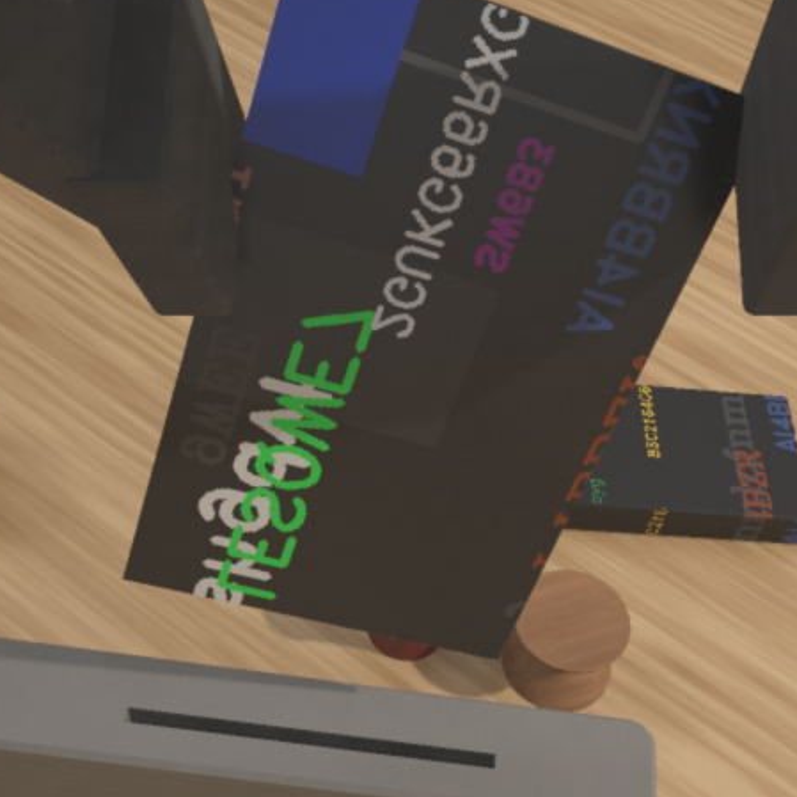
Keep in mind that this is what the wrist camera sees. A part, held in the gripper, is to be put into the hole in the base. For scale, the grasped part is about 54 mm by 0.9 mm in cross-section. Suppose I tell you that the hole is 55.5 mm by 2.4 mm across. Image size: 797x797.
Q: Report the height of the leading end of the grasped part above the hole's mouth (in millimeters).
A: 21 mm
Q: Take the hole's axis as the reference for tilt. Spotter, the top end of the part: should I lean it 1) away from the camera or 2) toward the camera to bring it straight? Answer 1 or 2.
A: 2
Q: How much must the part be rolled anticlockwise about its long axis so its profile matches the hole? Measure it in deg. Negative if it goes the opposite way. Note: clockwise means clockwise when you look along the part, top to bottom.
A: -5
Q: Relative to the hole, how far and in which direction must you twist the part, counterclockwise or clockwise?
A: Twist it 5° clockwise.
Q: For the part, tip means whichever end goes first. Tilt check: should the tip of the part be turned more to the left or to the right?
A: right
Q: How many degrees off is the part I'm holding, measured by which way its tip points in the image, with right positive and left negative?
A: -13°
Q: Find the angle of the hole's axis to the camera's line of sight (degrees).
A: 26°
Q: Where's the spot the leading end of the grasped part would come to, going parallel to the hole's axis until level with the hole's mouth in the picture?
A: (312, 692)
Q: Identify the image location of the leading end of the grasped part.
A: (317, 620)
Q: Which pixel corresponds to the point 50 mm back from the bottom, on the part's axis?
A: (435, 316)
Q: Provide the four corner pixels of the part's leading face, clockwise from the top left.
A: (133, 578), (487, 655), (488, 659), (132, 582)
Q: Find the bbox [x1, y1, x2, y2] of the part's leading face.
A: [132, 578, 488, 659]
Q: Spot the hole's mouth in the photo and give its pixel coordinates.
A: (312, 738)
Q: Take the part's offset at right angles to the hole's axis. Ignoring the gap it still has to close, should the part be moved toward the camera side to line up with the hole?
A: Yes
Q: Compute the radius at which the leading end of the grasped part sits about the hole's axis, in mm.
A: 8 mm
